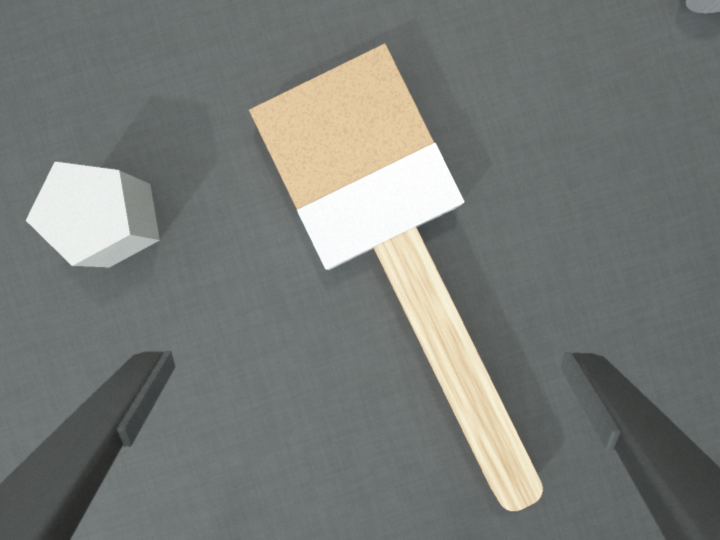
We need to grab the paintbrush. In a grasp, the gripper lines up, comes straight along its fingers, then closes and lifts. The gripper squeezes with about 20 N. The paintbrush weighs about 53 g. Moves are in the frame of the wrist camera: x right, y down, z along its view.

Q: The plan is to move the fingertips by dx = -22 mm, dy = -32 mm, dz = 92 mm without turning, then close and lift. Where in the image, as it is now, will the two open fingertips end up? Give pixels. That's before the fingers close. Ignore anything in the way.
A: (212, 237) and (406, 237)

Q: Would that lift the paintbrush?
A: No

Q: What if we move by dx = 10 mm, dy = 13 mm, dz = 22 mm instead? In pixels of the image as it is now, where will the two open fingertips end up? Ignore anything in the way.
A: (248, 392) and (562, 394)

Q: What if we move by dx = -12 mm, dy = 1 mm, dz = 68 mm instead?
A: (219, 324) and (442, 324)

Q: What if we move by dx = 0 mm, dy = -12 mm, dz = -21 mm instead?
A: (120, 307) and (621, 308)

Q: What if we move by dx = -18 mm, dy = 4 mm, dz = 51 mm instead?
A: (183, 339) and (432, 340)

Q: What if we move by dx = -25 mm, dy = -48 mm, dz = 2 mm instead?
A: (58, 131) and (437, 130)

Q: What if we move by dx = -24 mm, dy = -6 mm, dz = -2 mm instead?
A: (53, 330) and (447, 331)
